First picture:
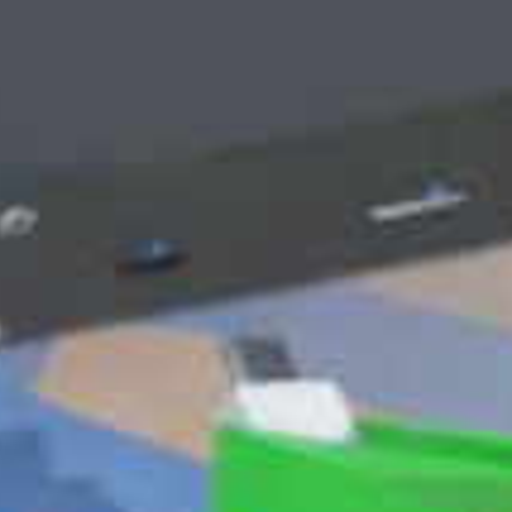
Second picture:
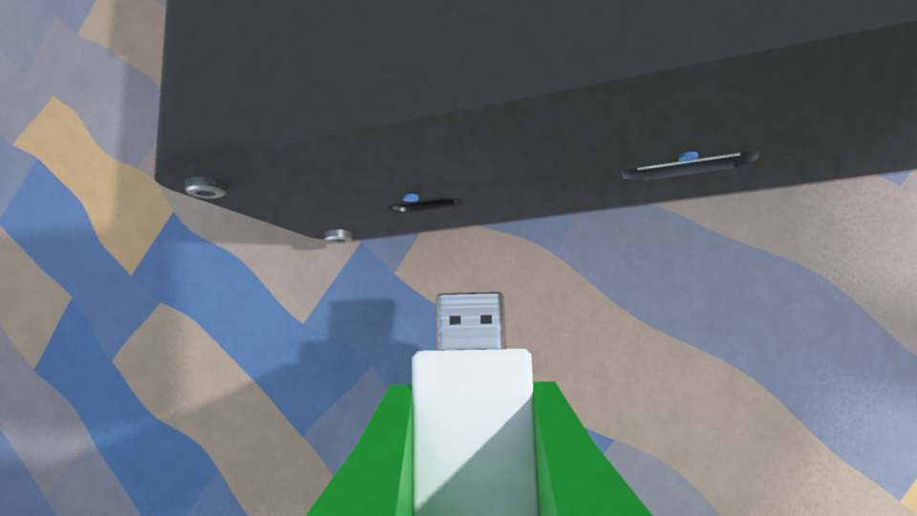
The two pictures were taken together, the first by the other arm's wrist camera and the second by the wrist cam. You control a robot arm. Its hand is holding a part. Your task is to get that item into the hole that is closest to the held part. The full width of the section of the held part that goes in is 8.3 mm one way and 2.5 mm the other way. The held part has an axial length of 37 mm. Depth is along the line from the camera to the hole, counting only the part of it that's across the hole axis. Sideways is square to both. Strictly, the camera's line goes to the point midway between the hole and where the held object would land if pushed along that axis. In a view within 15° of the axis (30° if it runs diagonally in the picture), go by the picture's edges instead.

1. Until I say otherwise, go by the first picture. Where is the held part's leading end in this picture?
(249,342)
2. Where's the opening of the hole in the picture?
(146,267)
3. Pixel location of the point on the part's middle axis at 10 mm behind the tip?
(282,419)
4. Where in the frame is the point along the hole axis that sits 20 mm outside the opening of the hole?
(201,423)
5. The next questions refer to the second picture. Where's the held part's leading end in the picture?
(469,294)
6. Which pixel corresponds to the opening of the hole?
(424,205)
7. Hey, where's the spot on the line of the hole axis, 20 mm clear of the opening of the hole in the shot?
(428,355)
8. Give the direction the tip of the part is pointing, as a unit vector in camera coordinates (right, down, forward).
[-0.02, -0.96, 0.29]
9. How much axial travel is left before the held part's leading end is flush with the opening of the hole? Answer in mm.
13.1 mm
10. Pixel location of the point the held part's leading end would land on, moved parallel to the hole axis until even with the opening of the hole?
(465,190)
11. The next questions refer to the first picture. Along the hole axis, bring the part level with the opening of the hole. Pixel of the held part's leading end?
(212,241)
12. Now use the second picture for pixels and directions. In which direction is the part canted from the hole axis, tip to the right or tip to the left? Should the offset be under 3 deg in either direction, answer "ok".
ok
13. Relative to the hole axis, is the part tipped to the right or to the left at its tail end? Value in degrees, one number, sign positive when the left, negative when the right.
1
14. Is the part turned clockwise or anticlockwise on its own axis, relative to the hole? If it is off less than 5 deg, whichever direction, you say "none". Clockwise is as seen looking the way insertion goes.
Clockwise
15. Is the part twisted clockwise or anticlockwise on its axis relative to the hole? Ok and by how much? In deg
Clockwise, 19 deg
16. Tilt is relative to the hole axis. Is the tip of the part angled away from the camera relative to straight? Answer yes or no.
yes
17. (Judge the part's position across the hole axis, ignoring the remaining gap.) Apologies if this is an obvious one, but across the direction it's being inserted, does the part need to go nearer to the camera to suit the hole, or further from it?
further
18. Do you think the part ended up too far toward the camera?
Yes
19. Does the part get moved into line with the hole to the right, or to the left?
left
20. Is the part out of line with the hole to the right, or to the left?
right
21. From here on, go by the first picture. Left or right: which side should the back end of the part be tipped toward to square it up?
Left
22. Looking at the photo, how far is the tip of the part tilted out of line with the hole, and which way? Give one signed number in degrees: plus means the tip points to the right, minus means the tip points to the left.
-3°
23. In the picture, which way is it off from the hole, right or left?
right
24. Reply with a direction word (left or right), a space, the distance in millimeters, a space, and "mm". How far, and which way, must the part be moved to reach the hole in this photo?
left 7.8 mm
